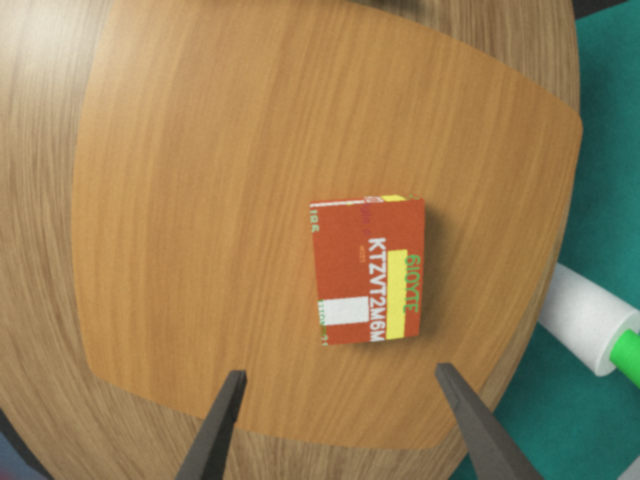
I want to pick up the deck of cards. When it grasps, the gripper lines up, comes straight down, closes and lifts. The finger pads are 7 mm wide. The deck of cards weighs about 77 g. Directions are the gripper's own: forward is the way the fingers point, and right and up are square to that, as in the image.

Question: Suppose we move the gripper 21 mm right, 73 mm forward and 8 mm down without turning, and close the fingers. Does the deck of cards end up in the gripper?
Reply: Yes.

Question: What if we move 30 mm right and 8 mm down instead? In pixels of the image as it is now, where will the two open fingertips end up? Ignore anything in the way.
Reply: (320, 389) and (489, 371)

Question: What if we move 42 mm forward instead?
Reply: (262, 322) and (409, 319)
